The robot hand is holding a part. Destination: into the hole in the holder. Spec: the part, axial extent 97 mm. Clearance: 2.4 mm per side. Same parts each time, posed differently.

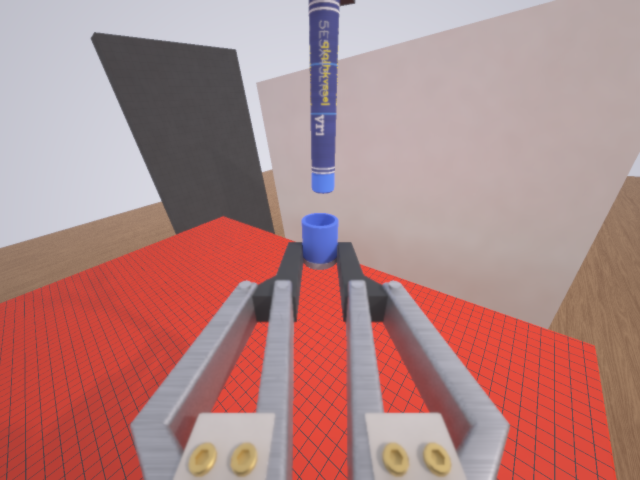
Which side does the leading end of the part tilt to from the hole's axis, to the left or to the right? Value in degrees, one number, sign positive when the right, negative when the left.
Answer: 0.0
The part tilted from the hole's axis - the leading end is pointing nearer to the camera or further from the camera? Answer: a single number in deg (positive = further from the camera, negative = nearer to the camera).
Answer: 0.1
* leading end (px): (322, 190)
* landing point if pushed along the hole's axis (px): (322, 219)
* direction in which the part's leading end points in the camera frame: [0.00, 0.88, 0.48]

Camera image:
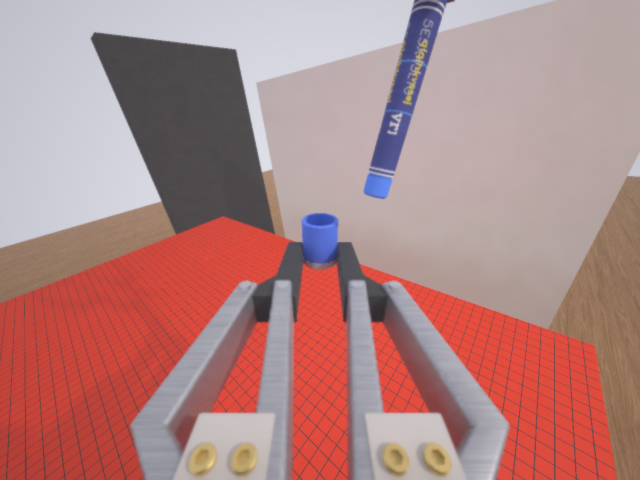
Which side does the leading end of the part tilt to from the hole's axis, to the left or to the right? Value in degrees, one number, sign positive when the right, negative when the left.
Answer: -10.6
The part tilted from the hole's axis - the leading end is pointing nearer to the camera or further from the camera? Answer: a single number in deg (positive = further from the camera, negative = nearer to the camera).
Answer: -9.2
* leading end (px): (374, 196)
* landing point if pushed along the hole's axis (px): (370, 227)
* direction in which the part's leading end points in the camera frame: [-0.20, 0.92, 0.35]

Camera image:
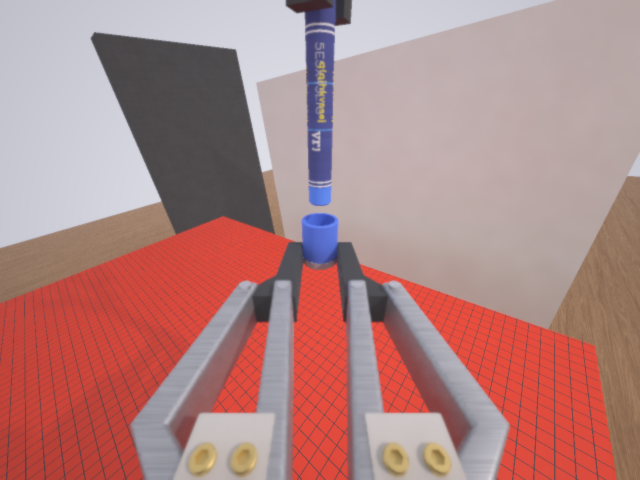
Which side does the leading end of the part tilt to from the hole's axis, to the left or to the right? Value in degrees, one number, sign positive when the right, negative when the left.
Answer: 0.0
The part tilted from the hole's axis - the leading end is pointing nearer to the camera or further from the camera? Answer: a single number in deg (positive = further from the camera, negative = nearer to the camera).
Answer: 0.0
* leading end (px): (320, 202)
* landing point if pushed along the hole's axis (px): (320, 219)
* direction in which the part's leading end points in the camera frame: [0.00, 0.88, 0.48]

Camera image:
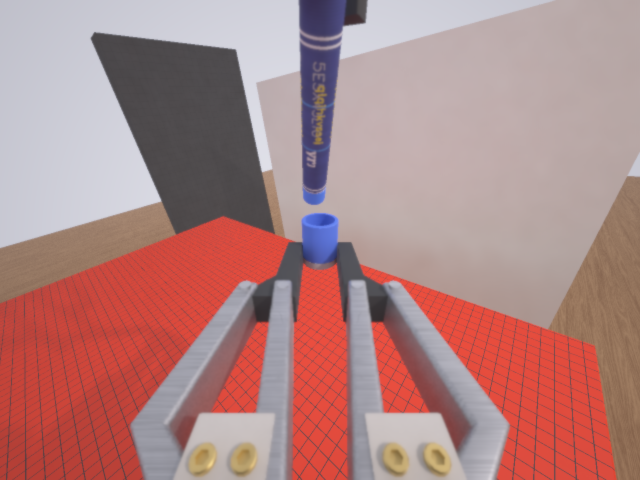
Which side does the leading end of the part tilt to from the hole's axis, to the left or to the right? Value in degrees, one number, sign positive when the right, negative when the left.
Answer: -2.5
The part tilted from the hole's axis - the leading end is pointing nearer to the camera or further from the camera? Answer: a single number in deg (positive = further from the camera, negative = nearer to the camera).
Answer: 32.7
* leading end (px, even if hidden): (313, 197)
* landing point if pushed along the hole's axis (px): (314, 218)
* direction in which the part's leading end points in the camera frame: [-0.05, 0.48, 0.88]

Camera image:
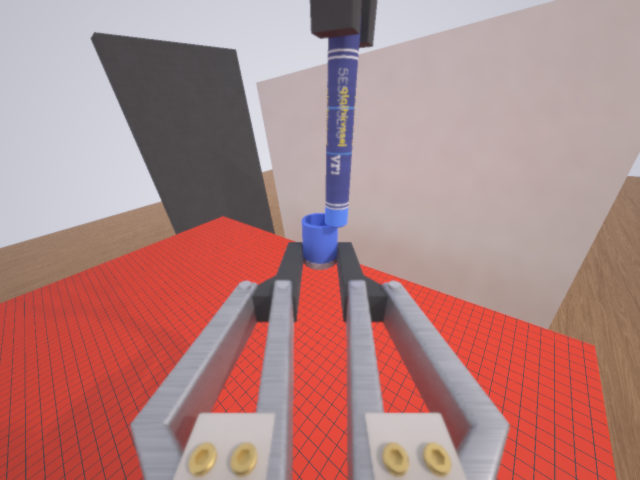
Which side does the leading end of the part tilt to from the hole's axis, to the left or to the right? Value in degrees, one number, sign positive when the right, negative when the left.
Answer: -0.2
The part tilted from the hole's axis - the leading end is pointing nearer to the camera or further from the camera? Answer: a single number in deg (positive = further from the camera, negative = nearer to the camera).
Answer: 0.1
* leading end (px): (336, 223)
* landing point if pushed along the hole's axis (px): (336, 225)
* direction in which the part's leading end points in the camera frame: [0.00, 0.88, 0.48]

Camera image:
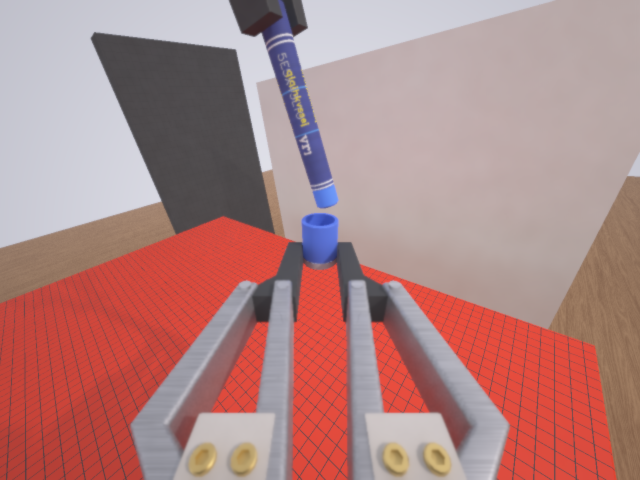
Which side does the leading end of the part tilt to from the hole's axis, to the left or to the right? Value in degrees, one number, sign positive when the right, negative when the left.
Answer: 17.1
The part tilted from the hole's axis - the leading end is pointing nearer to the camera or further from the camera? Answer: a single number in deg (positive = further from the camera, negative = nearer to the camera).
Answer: -4.3
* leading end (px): (328, 204)
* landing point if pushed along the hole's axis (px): (327, 221)
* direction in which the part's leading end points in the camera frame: [0.29, 0.87, 0.39]

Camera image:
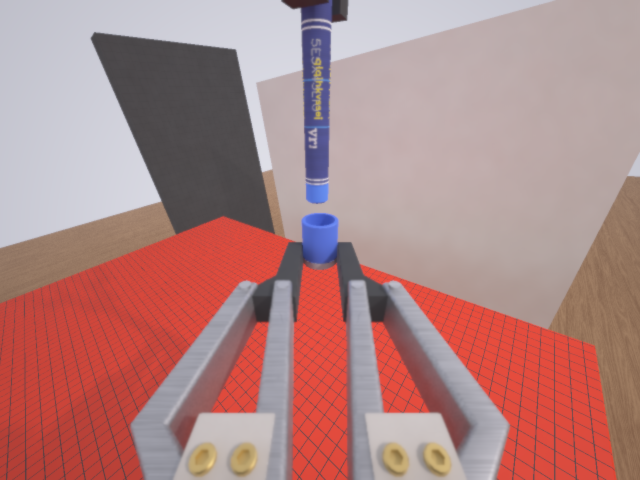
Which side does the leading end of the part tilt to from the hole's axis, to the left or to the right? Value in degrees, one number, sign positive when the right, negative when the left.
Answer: 0.0
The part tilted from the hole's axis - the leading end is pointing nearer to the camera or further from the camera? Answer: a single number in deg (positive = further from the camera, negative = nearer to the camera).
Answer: 0.5
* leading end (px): (317, 200)
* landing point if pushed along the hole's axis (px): (317, 219)
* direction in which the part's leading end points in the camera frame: [0.00, 0.87, 0.49]

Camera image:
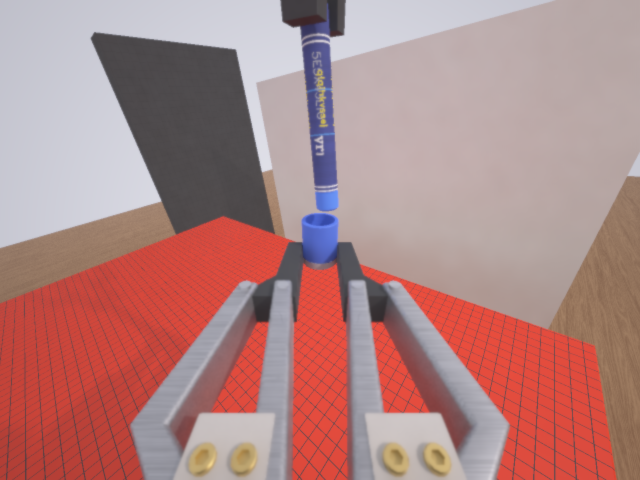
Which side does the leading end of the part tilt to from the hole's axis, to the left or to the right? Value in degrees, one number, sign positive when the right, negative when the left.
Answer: 4.8
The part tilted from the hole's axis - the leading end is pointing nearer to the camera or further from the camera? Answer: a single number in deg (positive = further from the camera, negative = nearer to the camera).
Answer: -5.8
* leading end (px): (327, 208)
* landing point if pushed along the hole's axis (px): (327, 221)
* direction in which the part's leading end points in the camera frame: [0.08, 0.92, 0.39]
